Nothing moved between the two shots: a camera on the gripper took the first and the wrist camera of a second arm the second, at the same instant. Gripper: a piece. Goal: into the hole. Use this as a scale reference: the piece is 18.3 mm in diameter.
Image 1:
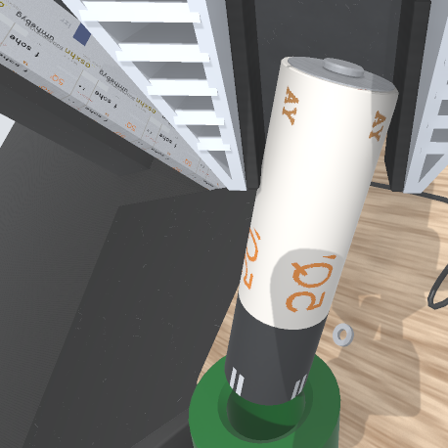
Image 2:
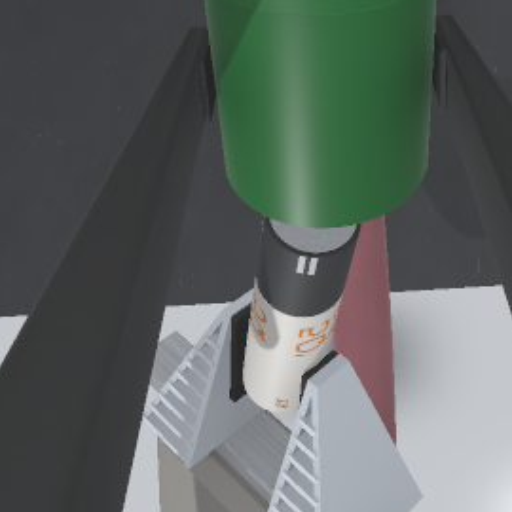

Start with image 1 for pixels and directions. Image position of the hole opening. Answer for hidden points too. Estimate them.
(266, 397)
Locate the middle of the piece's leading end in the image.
(266, 368)
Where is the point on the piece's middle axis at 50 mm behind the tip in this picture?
(318, 163)
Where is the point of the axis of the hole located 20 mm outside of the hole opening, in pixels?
(261, 336)
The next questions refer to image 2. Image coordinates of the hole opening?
(327, 155)
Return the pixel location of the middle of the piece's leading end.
(313, 213)
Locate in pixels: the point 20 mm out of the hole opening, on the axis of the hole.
(329, 234)
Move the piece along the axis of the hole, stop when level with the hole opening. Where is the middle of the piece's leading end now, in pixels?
(311, 160)
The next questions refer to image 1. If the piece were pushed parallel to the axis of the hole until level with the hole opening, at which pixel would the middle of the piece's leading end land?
(269, 408)
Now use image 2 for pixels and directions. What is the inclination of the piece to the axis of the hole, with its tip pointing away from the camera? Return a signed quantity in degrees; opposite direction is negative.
-9
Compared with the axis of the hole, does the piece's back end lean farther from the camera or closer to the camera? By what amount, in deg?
farther, 9°
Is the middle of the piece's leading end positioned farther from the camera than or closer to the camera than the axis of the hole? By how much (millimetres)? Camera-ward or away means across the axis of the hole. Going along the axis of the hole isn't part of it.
closer, 1.2 mm
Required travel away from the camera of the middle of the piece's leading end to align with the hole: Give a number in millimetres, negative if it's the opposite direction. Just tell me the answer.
+1.2
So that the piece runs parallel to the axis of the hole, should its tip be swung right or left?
left
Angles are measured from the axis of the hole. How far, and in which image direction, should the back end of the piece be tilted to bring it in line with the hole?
9° to the right
